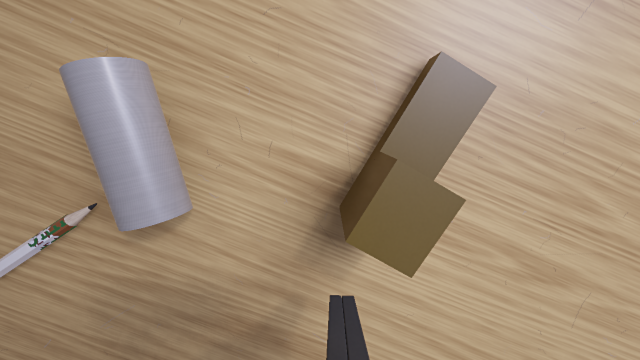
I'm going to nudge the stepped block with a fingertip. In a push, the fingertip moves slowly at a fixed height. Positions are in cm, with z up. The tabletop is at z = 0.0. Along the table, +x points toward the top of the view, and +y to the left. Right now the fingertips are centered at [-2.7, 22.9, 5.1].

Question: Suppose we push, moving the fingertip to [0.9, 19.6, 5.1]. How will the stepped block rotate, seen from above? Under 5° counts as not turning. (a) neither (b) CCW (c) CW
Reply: b

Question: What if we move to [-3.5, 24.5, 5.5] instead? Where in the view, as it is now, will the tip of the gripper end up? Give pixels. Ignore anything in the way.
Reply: [307, 327]

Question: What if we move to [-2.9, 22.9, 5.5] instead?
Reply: [341, 316]

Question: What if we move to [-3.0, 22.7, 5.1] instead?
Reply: [344, 314]

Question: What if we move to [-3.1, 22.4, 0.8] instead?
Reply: [344, 271]

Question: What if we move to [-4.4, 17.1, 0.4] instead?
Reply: [423, 287]

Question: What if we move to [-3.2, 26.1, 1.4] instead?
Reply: [286, 275]

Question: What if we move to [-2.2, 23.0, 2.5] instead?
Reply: [336, 271]
